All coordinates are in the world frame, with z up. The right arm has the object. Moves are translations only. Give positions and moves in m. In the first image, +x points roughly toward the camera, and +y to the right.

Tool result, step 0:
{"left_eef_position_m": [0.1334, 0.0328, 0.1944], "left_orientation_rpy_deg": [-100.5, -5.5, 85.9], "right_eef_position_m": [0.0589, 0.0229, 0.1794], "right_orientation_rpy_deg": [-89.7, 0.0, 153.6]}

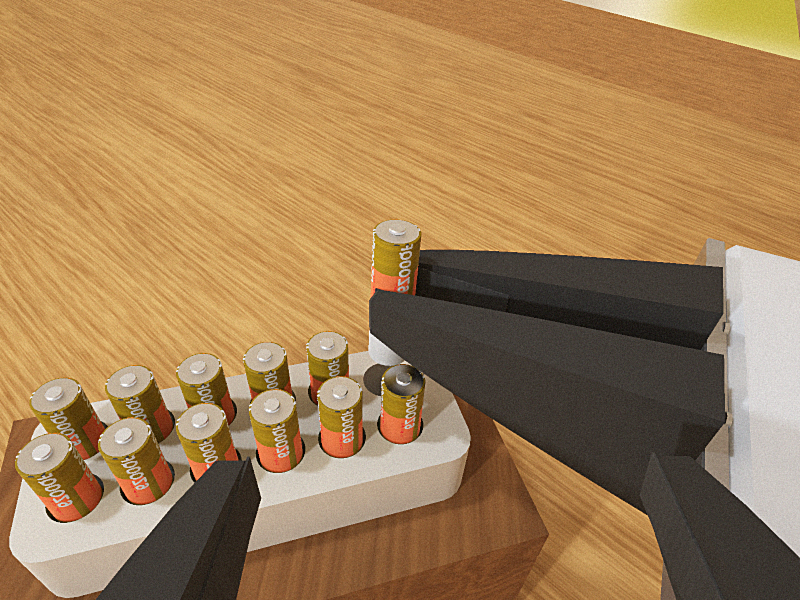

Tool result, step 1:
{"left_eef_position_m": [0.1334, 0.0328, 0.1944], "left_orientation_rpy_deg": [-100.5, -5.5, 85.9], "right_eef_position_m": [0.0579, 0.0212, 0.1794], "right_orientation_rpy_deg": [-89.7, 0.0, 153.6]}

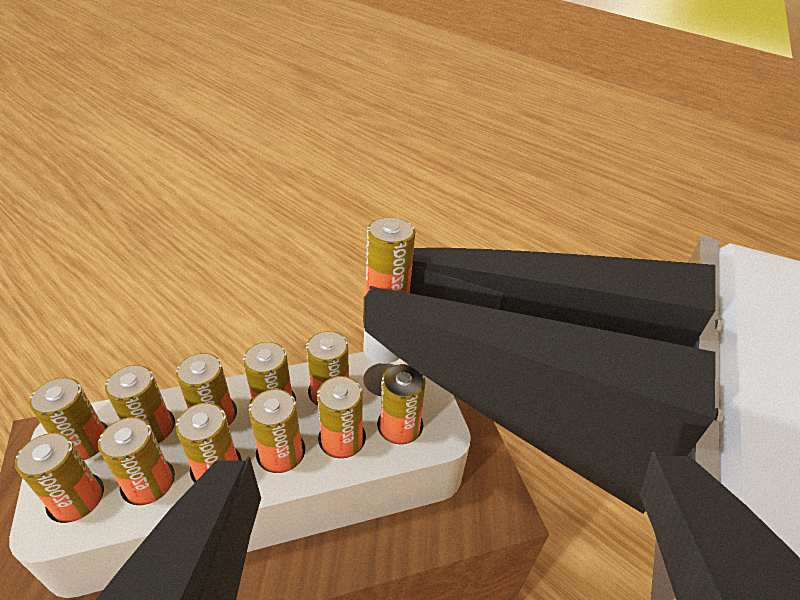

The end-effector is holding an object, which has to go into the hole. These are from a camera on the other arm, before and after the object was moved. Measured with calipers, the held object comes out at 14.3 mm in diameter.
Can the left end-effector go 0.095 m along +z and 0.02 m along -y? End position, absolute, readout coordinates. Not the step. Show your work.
Now at [0.1334, 0.0328, 0.1944]
Move by [0.0000, -0.0200, 0.0950]
x: 0.1334 + 0.0000 = 0.1334
y: 0.0328 - 0.0200 = 0.0128
z: 0.1944 + 0.0950 = 0.2894
Answer: [0.1334, 0.0128, 0.2894]
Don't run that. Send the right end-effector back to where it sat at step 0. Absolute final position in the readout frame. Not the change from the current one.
[0.0589, 0.0229, 0.1794]
